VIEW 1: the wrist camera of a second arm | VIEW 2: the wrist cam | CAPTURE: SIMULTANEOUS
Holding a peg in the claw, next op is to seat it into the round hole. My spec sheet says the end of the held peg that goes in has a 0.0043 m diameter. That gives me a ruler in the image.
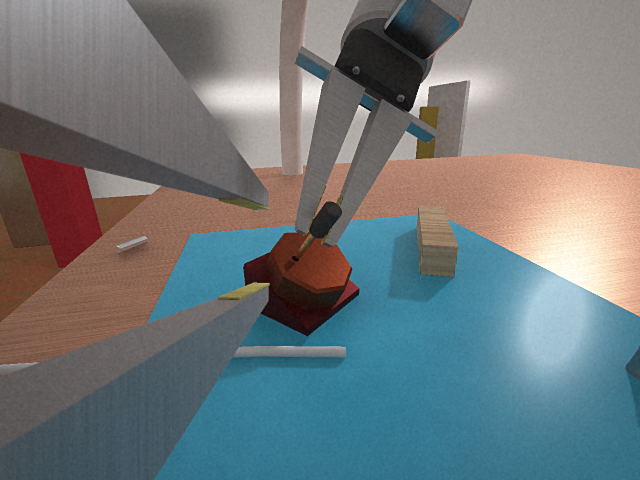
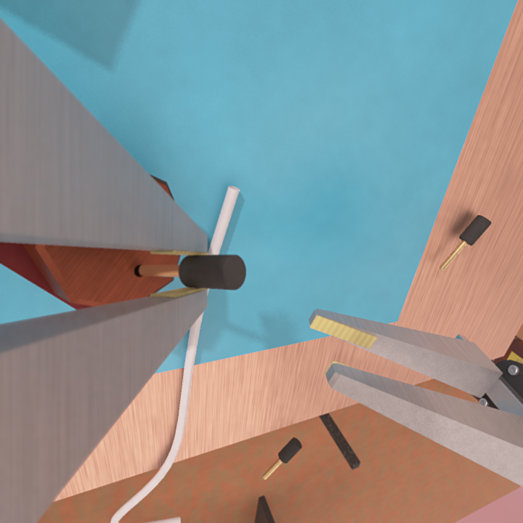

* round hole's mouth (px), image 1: [295, 258]
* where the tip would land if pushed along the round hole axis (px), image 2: [140, 269]
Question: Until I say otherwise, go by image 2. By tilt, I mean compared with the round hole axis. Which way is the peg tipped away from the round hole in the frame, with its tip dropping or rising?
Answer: dropping
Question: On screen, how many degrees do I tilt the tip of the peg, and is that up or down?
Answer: 9°, up
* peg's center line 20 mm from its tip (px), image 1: [311, 237]
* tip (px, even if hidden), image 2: [143, 270]
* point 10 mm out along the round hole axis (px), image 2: [153, 274]
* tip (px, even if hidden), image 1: [297, 256]
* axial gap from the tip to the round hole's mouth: 2.5 mm
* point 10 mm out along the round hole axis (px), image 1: [300, 247]
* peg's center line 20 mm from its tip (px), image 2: [177, 271]
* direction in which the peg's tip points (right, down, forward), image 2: [-0.80, 0.00, 0.60]
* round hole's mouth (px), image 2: [140, 270]
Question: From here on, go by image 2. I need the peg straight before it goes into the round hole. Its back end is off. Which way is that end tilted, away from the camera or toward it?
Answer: Away from the camera.
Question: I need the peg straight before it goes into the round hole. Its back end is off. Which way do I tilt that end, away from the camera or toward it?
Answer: Toward the camera.
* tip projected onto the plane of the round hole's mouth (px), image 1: [296, 258]
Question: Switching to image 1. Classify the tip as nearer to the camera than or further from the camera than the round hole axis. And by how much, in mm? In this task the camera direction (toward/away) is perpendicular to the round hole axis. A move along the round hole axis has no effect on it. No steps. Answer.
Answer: 0.2 mm further
